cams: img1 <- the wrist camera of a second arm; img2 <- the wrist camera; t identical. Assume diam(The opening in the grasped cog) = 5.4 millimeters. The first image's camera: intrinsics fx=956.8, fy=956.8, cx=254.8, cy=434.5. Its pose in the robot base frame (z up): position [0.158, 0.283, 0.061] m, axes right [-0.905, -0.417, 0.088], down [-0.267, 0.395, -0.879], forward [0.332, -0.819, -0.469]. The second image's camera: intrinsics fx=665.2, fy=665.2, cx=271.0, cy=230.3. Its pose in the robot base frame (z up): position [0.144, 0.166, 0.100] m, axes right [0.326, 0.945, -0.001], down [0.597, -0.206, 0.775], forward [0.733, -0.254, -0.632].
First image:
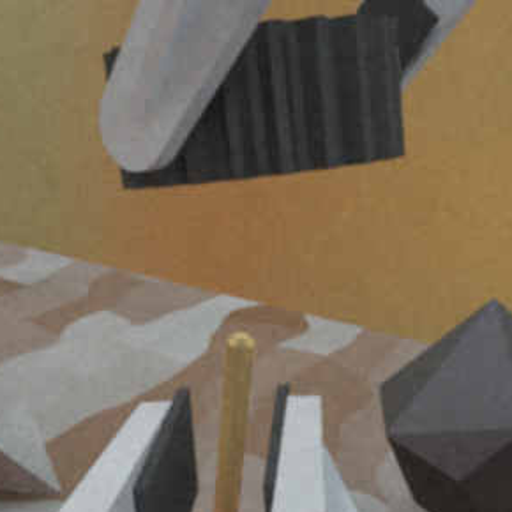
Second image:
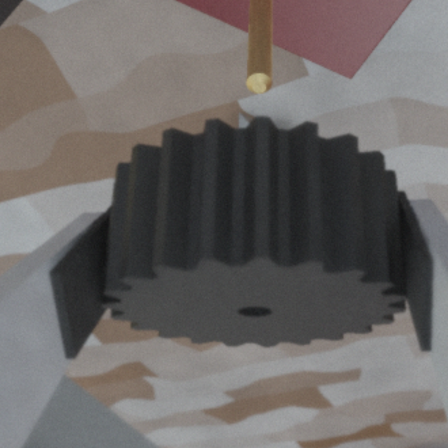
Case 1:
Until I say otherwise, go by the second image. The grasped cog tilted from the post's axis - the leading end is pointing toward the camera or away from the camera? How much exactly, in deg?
Toward, 15.8 deg

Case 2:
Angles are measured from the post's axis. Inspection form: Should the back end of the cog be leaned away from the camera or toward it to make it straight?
The back end should be leaned 15.8° toward the camera.

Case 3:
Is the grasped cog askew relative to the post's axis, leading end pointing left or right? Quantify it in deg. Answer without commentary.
Left, 0.6 deg

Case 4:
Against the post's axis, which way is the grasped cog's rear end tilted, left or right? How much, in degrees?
Right, 0.6 deg

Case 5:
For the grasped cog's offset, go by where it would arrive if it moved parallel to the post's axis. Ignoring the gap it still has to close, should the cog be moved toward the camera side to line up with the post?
No

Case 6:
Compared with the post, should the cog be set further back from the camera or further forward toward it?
Further back

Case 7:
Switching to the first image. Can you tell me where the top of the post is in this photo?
[241, 335]

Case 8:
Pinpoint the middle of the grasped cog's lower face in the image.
[263, 172]

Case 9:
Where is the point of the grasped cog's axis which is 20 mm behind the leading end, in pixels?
[249, 41]

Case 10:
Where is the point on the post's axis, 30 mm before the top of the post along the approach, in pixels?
[255, 166]

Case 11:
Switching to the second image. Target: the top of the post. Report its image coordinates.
[259, 87]

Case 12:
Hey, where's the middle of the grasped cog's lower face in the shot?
[256, 193]

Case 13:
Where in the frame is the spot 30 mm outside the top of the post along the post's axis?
[256, 202]

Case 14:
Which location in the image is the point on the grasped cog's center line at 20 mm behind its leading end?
[254, 309]

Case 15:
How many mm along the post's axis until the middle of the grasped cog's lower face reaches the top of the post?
29.5 mm

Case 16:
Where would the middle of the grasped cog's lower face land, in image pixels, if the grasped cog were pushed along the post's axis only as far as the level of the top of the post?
[258, 80]

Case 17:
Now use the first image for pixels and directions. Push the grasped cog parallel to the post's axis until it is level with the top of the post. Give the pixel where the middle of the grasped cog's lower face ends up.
[248, 338]

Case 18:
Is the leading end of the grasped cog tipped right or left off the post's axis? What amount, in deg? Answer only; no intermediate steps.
Right, 11.7 deg

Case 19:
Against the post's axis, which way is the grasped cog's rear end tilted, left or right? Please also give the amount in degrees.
Left, 11.7 deg
